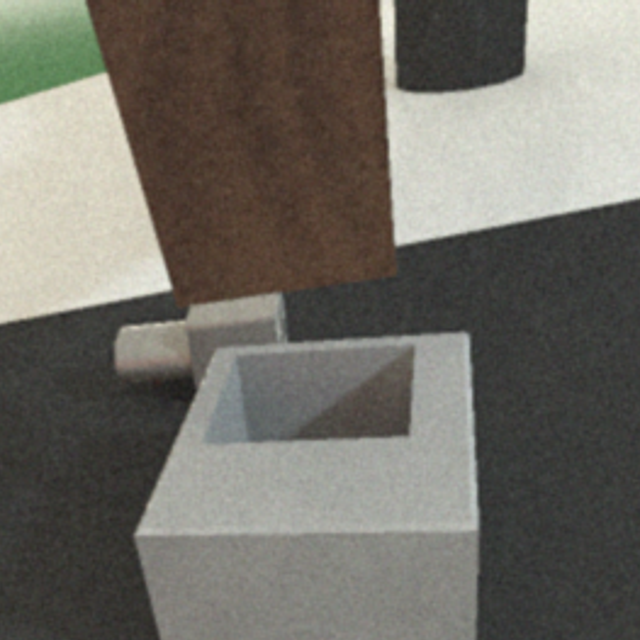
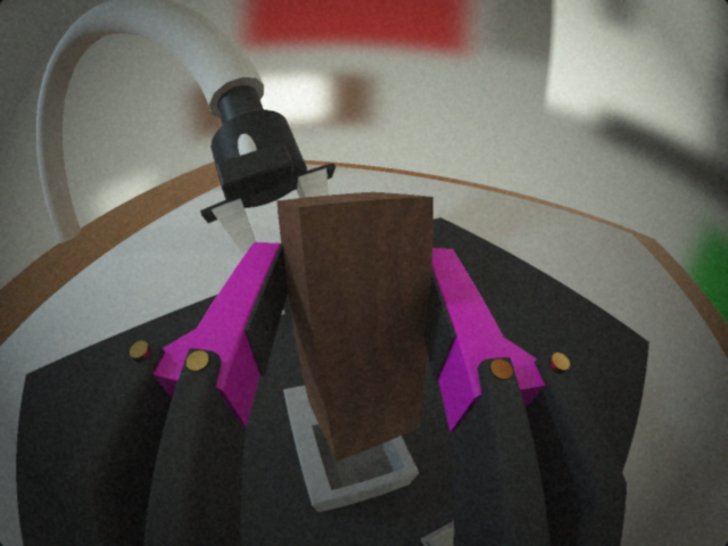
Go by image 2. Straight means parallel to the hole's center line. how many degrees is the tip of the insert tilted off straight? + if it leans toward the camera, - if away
+16°

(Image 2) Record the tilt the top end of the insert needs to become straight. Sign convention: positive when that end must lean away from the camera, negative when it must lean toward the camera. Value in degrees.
-16°

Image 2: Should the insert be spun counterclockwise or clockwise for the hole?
Clockwise

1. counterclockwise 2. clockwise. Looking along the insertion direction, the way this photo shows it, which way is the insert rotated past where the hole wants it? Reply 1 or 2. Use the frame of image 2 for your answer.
1

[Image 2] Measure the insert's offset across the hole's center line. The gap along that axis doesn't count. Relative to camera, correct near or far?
Near

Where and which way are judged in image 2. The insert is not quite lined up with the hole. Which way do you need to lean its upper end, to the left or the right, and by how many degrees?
To the right, 6°

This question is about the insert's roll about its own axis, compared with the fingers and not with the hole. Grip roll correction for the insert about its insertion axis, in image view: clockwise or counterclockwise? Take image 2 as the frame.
clockwise

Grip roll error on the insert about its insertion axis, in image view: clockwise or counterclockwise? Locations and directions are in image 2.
counterclockwise

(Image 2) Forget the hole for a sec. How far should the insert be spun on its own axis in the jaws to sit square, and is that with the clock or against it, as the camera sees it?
24 degrees with the clock
